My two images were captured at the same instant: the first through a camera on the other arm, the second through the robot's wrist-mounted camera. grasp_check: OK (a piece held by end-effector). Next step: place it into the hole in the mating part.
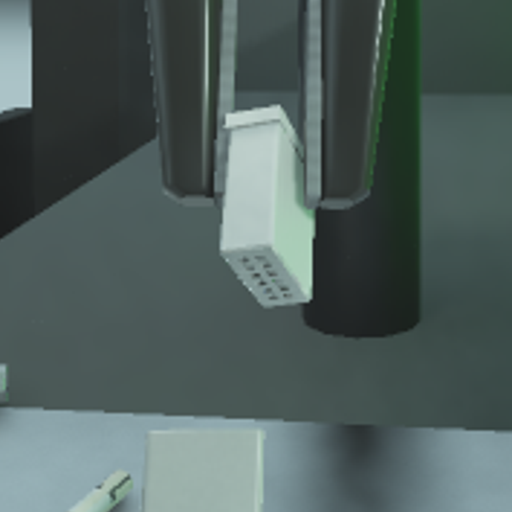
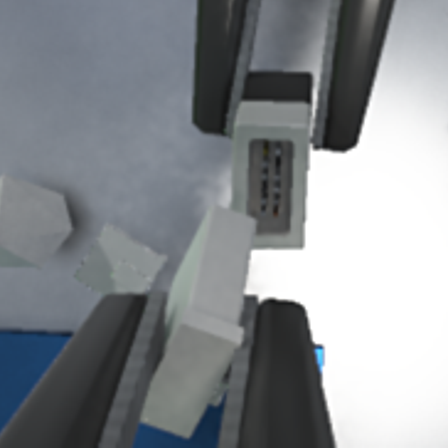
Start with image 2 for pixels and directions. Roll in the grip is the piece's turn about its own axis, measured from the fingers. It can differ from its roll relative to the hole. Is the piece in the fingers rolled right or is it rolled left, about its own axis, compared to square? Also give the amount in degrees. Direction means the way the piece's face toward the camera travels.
21.2° right
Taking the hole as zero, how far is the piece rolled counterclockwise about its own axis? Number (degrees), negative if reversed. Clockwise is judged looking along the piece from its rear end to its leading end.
-21.5
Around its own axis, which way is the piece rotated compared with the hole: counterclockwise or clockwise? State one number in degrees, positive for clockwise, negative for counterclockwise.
21.5
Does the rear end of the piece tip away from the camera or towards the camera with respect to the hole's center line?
Away
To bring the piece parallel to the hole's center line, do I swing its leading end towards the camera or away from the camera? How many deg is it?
15.8° away
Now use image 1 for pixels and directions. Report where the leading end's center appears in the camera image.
[267, 278]
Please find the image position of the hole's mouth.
[208, 434]
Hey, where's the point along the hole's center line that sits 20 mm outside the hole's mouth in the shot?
[215, 253]
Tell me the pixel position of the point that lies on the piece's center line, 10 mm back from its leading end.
[271, 204]
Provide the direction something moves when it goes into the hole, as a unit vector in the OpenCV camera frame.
[0.02, 0.93, -0.37]
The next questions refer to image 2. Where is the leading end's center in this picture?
[214, 249]
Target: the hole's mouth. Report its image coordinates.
[269, 188]
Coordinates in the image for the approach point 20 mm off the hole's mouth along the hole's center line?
[258, 263]
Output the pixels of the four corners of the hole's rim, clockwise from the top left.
[249, 138], [294, 140], [290, 237], [245, 235]
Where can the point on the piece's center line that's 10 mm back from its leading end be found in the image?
[200, 315]
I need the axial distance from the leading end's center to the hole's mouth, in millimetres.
17
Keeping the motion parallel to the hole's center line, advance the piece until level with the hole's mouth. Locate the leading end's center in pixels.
[230, 187]
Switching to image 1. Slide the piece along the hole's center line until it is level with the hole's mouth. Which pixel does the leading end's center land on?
[263, 433]
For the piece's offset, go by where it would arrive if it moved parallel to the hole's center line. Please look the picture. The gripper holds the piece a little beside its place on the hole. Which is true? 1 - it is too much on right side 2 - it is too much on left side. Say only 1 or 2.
1
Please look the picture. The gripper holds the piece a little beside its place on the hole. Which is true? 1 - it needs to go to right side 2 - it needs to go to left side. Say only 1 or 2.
2
